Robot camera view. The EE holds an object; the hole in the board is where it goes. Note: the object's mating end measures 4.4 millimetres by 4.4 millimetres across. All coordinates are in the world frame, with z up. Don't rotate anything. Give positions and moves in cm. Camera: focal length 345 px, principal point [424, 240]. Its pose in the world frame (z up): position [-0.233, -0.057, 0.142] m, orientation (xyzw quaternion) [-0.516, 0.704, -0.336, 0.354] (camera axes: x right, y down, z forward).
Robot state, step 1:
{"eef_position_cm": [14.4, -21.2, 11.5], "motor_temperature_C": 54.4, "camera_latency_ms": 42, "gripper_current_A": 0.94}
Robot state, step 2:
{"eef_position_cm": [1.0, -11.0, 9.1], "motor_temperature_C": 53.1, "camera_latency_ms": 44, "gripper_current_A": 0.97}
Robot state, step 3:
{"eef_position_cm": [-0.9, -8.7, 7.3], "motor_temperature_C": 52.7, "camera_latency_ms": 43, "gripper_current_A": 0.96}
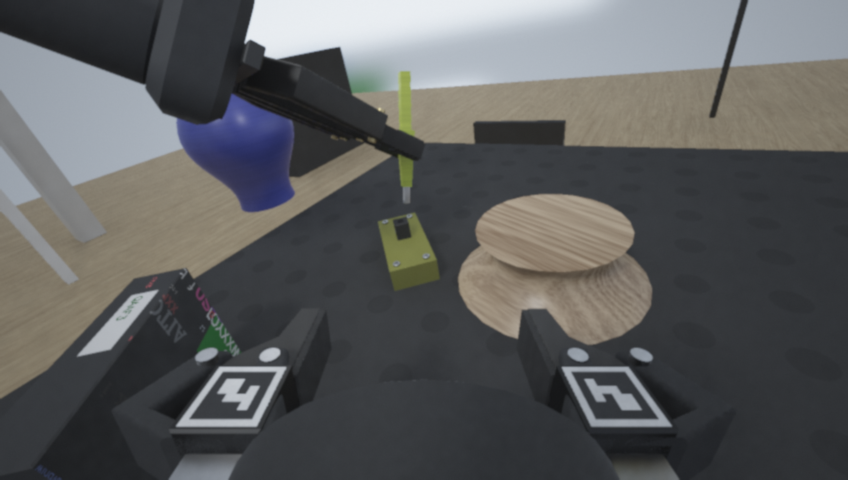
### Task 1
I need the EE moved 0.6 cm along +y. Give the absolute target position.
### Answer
[-0.9, -8.1, 7.3]
